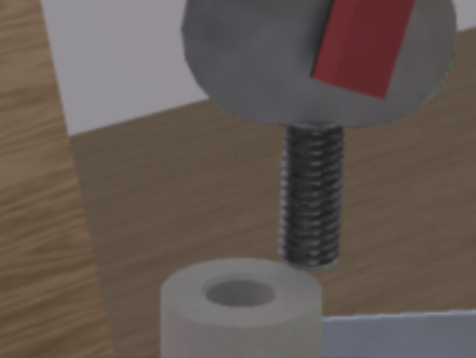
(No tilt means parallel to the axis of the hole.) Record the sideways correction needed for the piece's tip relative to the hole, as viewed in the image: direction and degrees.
Right, 2°

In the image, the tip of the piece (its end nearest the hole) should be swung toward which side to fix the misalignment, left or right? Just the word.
right

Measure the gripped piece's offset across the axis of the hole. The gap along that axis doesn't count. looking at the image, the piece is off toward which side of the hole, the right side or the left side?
the right side

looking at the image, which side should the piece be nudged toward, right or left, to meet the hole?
left

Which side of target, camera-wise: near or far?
Far.

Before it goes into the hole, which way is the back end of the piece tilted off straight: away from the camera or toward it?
The back end is tilted 5° toward the camera.

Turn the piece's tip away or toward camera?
toward
